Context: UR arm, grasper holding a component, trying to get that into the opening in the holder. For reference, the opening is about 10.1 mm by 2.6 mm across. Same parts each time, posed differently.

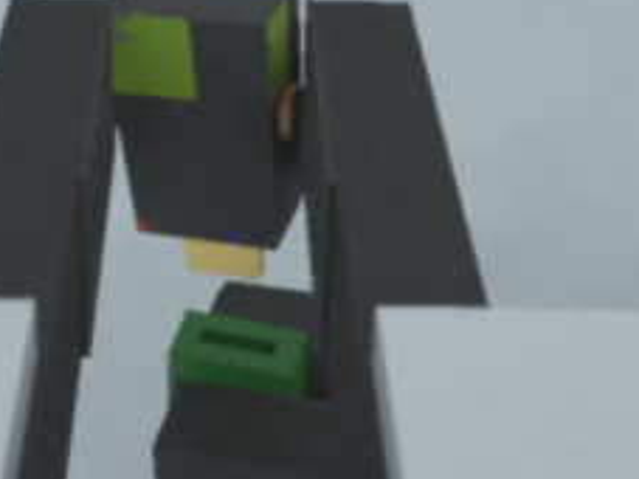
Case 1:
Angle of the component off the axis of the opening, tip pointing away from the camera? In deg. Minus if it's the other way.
-1

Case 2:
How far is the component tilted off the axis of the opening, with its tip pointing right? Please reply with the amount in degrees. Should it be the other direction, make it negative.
6

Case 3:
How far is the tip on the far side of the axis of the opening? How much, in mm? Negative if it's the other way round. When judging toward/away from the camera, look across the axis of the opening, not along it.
0.4
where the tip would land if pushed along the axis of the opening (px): (224, 339)

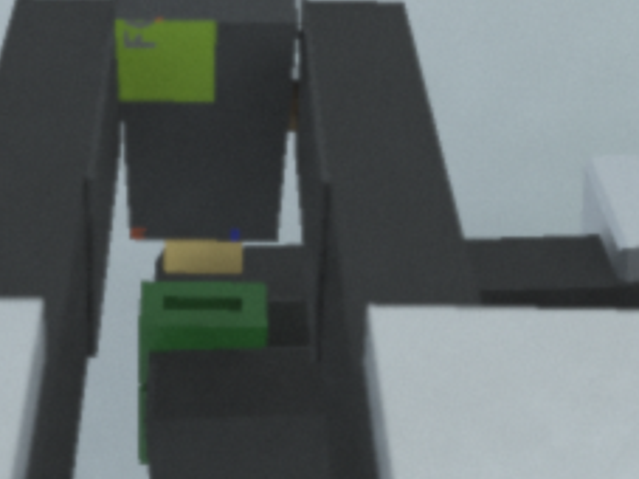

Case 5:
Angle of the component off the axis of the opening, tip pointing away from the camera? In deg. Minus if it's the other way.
0

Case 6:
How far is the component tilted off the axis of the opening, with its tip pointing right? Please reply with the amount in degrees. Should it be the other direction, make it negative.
0

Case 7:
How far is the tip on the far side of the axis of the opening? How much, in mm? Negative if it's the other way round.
0.0
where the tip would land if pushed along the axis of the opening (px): (202, 303)

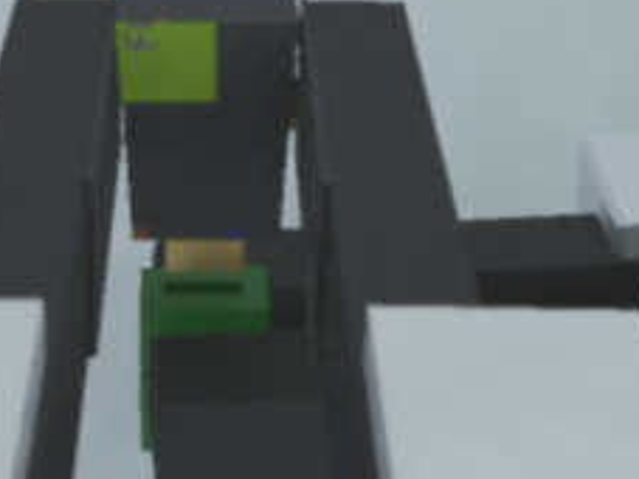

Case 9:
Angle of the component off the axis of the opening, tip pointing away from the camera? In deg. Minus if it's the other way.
0

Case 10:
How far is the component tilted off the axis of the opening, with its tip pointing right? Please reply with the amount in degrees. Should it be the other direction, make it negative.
0

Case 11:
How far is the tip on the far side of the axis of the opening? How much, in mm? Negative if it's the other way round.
-0.1
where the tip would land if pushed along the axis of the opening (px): (204, 288)

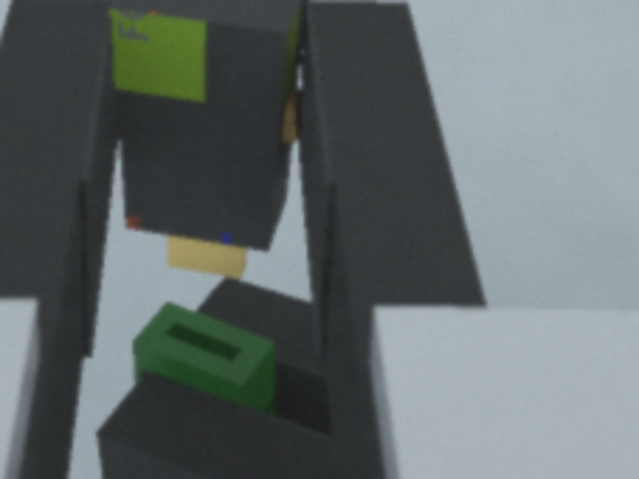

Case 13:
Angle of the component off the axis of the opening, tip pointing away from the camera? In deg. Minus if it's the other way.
-3

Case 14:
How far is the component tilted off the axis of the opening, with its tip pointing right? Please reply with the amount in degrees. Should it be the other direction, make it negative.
-2

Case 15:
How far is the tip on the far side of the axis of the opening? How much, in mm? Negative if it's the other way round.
1.2
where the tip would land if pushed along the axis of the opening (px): (208, 335)

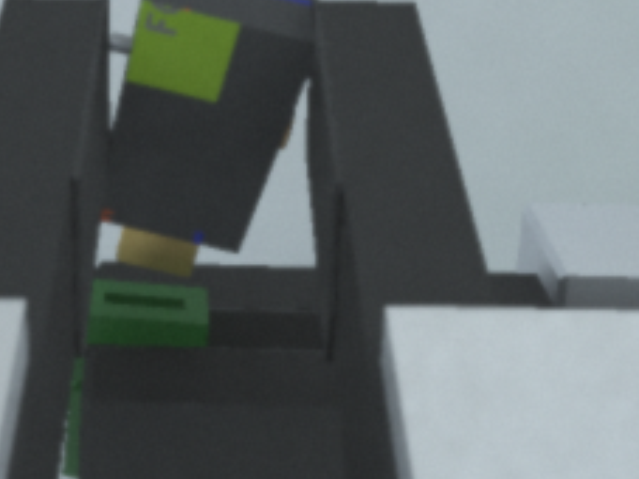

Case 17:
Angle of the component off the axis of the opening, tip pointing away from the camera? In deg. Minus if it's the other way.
8

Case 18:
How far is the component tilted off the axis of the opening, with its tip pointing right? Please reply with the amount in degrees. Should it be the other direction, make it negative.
-9

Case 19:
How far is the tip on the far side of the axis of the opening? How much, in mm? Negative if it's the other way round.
1.3
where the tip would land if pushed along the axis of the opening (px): (149, 296)
